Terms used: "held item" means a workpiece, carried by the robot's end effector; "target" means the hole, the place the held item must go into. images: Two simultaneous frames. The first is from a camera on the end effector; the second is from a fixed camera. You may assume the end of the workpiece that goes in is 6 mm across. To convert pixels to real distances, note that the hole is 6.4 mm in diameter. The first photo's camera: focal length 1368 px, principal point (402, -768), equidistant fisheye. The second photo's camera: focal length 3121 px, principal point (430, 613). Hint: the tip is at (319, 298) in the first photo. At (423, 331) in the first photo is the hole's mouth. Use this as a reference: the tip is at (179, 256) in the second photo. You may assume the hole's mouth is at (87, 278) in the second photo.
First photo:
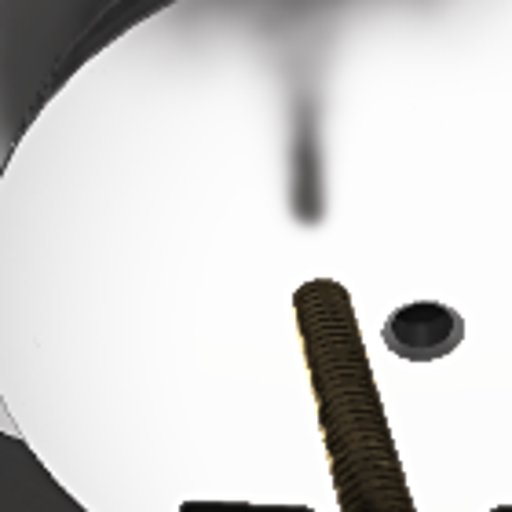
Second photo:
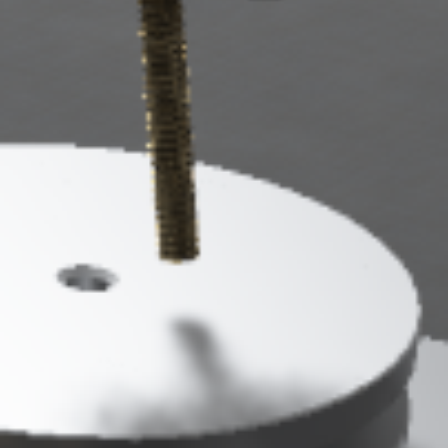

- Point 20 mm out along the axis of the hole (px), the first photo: (441, 442)
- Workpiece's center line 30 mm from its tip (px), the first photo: (374, 498)
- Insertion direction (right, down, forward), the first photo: [-0.07, 0.20, 0.98]
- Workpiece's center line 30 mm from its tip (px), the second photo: (163, 38)
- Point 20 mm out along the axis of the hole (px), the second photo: (95, 140)
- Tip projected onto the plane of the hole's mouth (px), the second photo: (175, 307)
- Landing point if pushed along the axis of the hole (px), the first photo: (318, 261)
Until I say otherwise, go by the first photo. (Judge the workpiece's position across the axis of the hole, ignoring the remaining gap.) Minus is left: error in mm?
-10 mm
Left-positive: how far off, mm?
10 mm
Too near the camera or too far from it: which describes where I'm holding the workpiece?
Too near the camera.
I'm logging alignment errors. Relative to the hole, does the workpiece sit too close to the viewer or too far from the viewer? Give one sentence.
It sits too close to the viewer.
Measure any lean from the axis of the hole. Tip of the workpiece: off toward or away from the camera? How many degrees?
Toward, 3.6°
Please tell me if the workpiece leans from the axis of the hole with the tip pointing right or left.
Left
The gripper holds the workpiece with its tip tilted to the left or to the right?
The tip is tilted to the left.
